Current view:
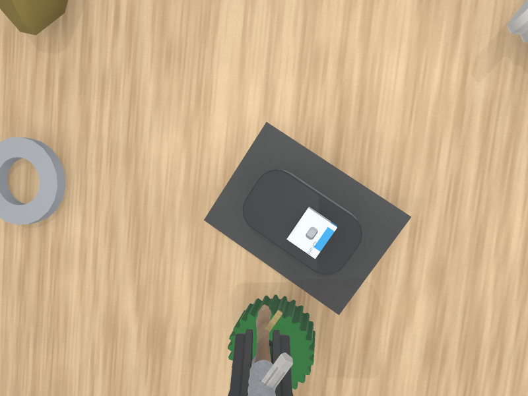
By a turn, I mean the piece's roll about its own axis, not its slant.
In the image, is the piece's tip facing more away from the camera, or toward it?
Away
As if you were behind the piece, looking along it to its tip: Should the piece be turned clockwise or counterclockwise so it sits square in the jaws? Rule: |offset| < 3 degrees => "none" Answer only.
Counterclockwise
